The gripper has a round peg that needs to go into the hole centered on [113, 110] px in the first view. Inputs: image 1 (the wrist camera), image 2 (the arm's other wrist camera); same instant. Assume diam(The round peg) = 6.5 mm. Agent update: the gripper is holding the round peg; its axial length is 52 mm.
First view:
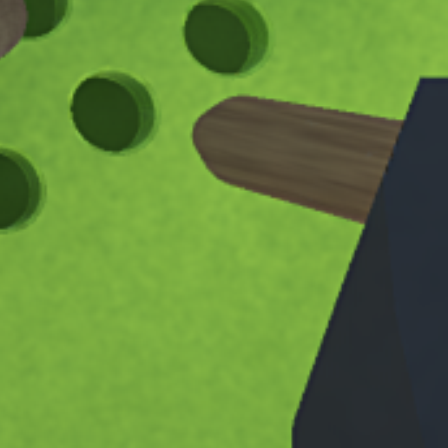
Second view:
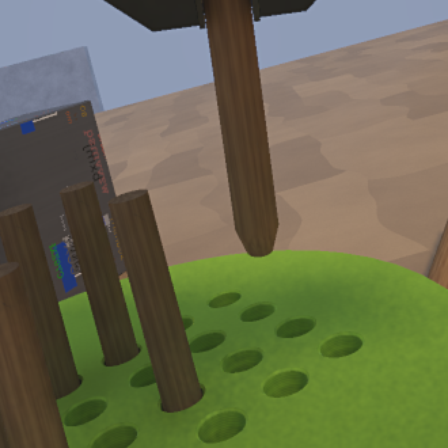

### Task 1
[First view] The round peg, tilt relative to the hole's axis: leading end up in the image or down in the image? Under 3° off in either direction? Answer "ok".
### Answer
Up

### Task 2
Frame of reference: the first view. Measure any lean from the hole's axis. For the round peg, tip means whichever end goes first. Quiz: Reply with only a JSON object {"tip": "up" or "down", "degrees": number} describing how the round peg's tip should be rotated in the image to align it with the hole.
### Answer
{"tip": "down", "degrees": 12}

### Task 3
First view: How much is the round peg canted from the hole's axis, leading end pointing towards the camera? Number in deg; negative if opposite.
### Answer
+4

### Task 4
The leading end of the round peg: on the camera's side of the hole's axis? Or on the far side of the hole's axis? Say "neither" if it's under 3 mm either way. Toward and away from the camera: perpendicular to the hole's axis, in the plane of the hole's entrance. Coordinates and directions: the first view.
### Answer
neither

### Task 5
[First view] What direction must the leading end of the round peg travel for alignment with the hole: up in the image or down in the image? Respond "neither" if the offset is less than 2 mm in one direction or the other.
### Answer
Up

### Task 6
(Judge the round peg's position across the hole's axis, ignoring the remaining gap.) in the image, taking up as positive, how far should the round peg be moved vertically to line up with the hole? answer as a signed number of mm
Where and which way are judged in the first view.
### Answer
+4.3 mm
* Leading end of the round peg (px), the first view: (218, 135)
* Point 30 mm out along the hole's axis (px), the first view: (223, 69)
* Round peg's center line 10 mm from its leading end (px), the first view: (286, 151)
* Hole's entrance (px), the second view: (284, 381)
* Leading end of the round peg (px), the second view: (260, 250)
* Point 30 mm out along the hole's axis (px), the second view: (236, 197)
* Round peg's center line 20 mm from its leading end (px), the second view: (243, 123)
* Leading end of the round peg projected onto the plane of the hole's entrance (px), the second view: (297, 393)
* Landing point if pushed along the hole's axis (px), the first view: (137, 156)

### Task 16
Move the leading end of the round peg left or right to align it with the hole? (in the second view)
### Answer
Left
